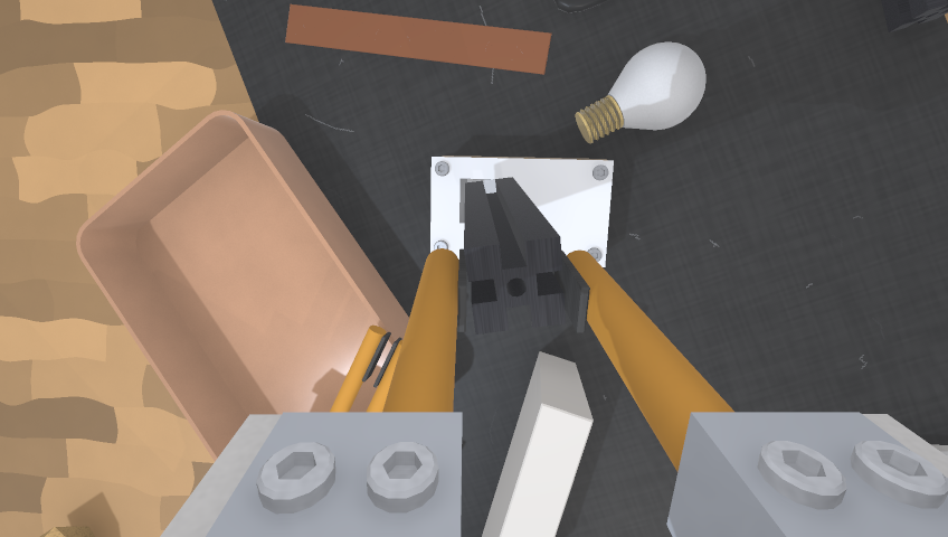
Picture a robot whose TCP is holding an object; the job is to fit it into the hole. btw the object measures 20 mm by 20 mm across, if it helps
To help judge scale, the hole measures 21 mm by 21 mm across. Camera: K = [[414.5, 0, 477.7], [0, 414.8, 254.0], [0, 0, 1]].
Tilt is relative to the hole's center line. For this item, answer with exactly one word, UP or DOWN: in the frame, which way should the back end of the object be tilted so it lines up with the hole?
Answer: UP

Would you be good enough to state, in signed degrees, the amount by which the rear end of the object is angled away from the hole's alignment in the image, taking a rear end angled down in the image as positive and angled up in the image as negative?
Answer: +8.7°

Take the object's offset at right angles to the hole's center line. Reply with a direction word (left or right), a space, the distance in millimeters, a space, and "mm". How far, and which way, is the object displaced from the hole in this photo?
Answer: right 6.7 mm

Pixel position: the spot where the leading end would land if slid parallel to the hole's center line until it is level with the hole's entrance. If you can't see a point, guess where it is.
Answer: (495, 201)

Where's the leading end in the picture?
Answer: (491, 203)

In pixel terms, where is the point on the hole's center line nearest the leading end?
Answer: (476, 203)

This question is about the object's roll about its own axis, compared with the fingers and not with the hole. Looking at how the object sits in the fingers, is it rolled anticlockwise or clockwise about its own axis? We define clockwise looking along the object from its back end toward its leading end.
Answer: Anticlockwise

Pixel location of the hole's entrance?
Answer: (481, 201)

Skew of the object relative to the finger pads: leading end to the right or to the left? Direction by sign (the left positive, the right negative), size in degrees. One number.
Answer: 0.0

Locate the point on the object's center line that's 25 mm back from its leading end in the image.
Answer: (495, 216)

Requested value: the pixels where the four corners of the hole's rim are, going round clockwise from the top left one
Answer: (460, 178), (504, 179), (503, 224), (459, 223)

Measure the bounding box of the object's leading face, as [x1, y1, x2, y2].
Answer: [465, 176, 517, 228]

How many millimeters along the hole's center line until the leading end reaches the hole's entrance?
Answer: Can't tell exactly when looking along the axis: roughly 13 to 34 mm. A look from the side would settle it.

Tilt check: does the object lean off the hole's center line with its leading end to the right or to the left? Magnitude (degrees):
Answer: 9.4° left

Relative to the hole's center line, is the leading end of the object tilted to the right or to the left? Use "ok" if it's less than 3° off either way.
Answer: Left

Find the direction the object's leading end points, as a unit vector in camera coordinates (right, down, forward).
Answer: [-0.03, -0.31, 0.95]

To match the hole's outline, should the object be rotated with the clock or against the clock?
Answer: with

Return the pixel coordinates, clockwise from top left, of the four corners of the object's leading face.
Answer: (465, 182), (512, 176), (517, 223), (471, 228)
